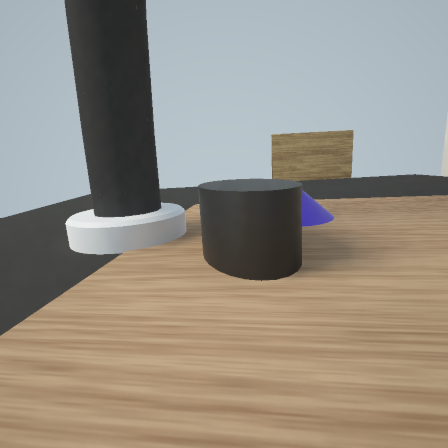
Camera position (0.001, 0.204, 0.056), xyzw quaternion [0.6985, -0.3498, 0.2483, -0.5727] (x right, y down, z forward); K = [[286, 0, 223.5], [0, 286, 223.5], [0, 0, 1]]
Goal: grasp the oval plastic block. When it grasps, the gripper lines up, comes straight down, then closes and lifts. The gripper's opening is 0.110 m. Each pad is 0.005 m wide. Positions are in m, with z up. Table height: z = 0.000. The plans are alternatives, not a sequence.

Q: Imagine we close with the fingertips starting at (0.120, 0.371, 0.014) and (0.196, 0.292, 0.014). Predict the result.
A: It slips out as the fingers close.

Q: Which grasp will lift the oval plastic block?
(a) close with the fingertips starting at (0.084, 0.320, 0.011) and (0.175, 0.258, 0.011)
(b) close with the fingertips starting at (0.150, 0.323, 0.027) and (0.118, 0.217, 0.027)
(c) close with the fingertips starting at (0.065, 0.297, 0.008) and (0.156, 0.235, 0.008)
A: (a)
